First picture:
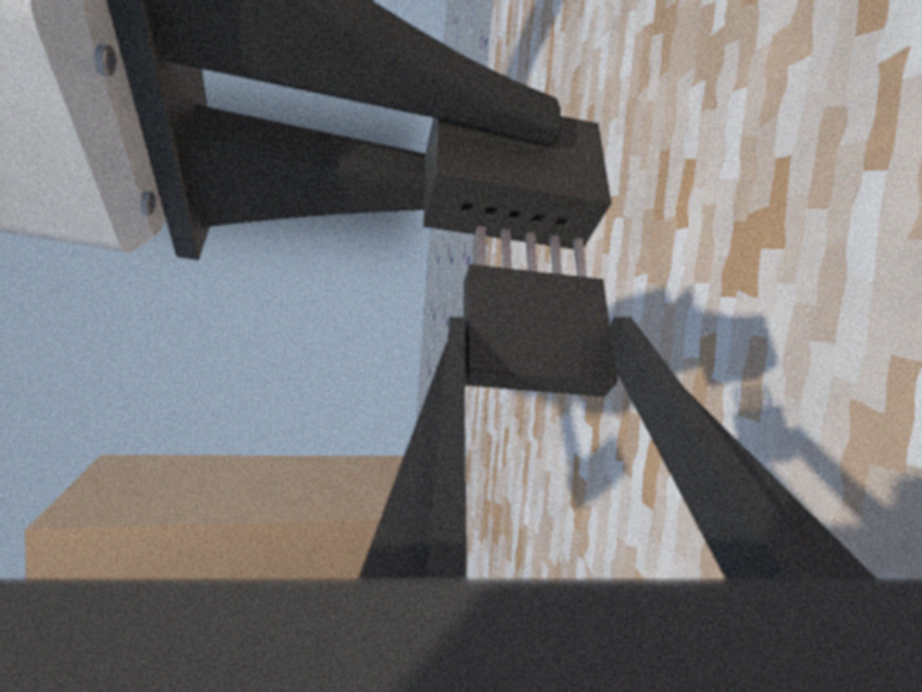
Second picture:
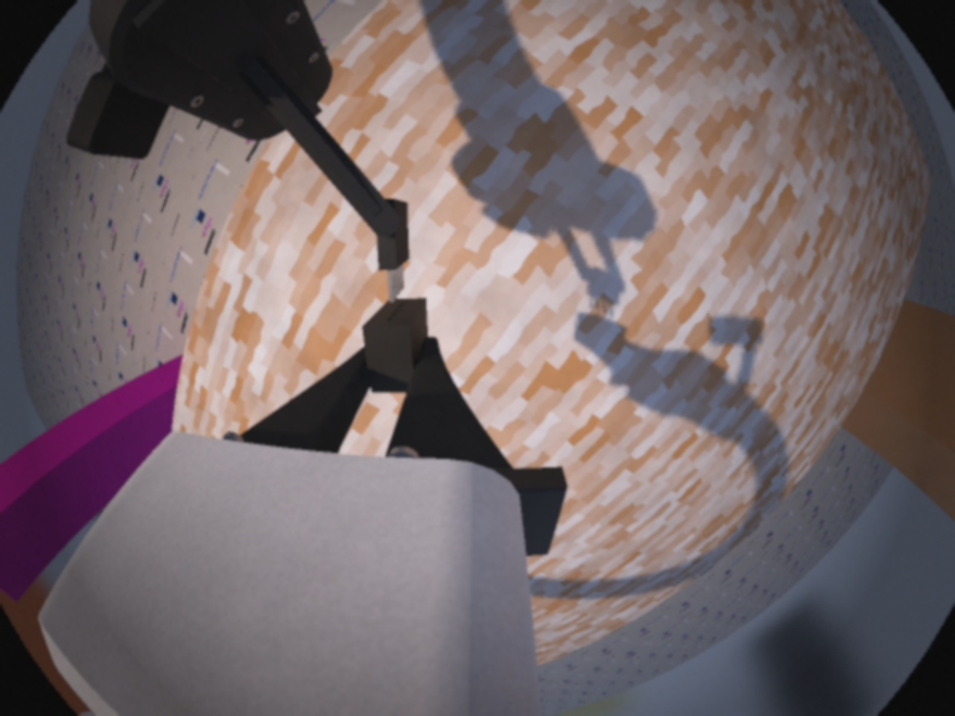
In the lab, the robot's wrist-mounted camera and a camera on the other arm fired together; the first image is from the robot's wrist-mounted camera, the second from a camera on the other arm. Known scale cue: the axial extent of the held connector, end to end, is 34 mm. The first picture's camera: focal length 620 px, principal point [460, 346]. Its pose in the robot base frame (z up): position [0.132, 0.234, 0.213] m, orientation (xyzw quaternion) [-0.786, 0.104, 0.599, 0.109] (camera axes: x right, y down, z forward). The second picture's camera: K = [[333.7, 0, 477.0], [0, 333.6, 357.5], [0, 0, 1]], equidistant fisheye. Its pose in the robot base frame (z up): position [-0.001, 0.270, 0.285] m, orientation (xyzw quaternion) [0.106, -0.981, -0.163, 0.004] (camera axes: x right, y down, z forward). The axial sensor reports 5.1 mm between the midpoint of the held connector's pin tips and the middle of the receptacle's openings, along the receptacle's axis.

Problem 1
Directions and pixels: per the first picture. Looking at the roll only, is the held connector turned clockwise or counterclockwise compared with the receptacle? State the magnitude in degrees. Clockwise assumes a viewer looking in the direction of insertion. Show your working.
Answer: Across its tip, its midline runs from [476, 228] to [581, 241]
Matched to the receptacle, that would run from [477, 227] to [580, 242]
So it's rolled about 2° counterclockwise
=> 2° counterclockwise

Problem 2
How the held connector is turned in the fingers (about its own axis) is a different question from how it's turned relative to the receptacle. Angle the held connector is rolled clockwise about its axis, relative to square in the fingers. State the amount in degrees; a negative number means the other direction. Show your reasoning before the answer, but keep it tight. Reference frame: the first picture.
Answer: Across its tip, its midline runs from [476, 228] to [581, 241]
Square in the fingers, that would run from [475, 235] to [583, 235]
So it's rolled about 10° clockwise
=> 10

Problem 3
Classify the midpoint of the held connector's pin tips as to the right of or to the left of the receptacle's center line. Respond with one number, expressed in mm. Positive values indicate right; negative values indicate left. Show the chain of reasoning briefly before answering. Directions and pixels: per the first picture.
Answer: Tip at [529, 235], receptacle at [515, 215]
Gap along the axis ≈ 5.1 mm
Pushed straight in, it lands at [528, 216]
Its miss has a component of 13.3 px right
Scale that way ≈ 4.88 px/mm
Offset = 13.3 / 4.88 = 2.7 mm
=> 2.7

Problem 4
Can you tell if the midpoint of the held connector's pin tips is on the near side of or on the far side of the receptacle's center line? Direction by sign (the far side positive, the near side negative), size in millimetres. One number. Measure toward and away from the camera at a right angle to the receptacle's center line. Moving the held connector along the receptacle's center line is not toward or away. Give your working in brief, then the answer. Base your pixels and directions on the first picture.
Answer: The first picture: tip at [529, 235], receptacle at [515, 215]
The second picture: tip at [397, 294], receptacle at [398, 309]
Let g be the gap along the axis, d the offset away from the first picture's camera, and s the offset to the right in the first picture
s ≈ 2.7 mm
In the first picture it looks 4.1 mm out along the axis: 0.75 g + 0.67 d - 0.01 s = 4.1
In the second picture it looks 0.2 mm across the axis (right is positive): 0.99 d - 0.11 s = 0.2
Solving: g = 5.1 mm, d = 0.5 mm
=> 0.5
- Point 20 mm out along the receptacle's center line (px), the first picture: [519, 295]
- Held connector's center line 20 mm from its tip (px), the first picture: [535, 318]
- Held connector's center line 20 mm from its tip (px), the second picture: [394, 239]
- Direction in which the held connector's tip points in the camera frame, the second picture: [0.00, 0.91, 0.40]
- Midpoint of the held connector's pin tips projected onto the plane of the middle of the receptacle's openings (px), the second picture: [398, 308]
